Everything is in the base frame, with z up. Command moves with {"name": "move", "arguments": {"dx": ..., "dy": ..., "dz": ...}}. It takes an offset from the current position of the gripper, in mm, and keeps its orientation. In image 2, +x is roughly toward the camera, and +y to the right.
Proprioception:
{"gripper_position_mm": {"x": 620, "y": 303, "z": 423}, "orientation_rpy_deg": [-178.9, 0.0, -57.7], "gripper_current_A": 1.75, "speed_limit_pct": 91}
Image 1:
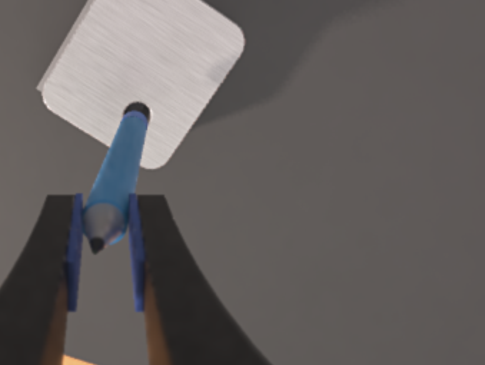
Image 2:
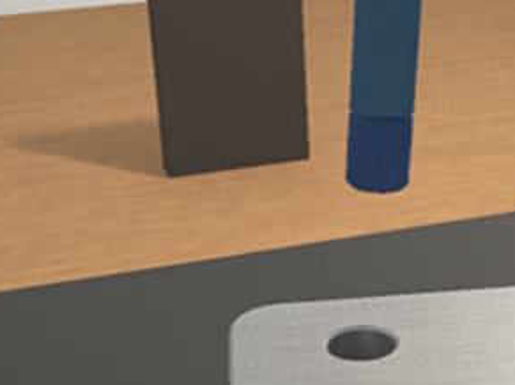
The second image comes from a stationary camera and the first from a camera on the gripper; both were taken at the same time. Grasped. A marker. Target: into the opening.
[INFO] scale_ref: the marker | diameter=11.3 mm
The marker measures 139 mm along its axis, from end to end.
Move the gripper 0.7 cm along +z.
{"name": "move", "arguments": {"dx": 0, "dy": 0, "dz": 7}}
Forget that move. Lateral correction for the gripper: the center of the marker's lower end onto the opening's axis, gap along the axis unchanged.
{"name": "move", "arguments": {"dx": -1, "dy": -4, "dz": 0}}
